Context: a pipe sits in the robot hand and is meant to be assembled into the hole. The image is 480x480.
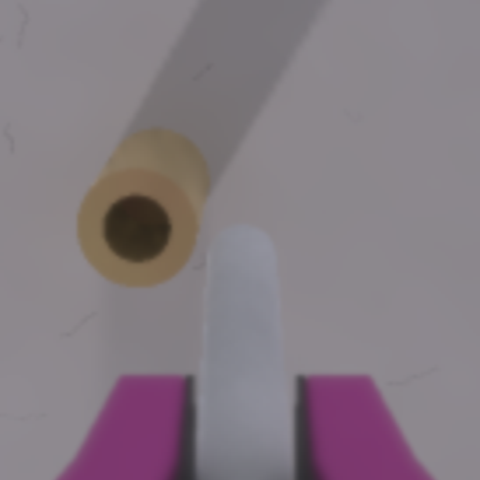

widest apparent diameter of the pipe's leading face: 69 px
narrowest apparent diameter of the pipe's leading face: 65 px
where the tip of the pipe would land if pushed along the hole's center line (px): (243, 243)
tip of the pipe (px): (241, 257)
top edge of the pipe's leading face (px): (241, 224)
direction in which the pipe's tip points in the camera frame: [-0.01, -0.41, 0.91]
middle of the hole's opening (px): (136, 228)
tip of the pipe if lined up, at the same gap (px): (131, 242)
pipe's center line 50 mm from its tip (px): (243, 429)
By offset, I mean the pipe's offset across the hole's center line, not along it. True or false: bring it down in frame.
False
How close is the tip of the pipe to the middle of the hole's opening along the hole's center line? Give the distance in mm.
Unclear when looking along the axis: probably 0 to 21 mm. A side view would help.
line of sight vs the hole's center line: 12°
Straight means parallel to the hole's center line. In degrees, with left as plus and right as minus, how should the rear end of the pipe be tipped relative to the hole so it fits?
+2°
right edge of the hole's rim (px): (171, 228)
